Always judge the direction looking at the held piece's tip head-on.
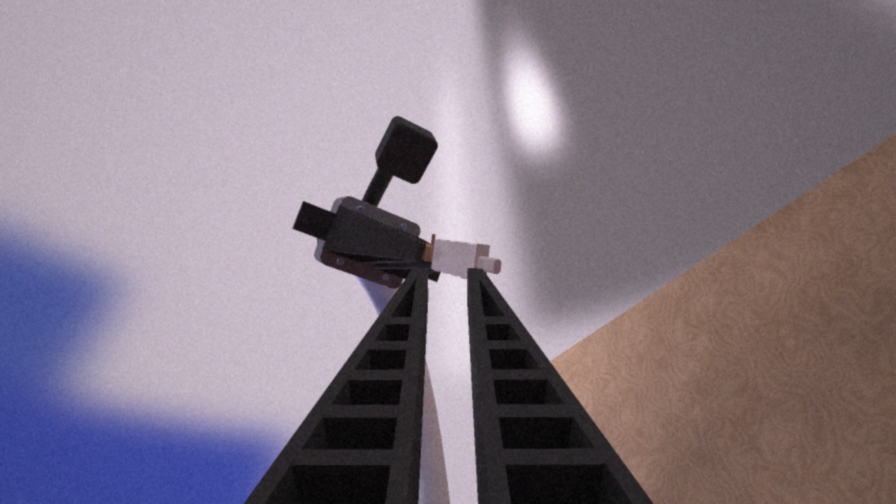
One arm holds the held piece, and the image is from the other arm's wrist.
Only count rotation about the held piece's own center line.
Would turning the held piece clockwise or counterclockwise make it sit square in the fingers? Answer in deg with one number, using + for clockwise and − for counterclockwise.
14
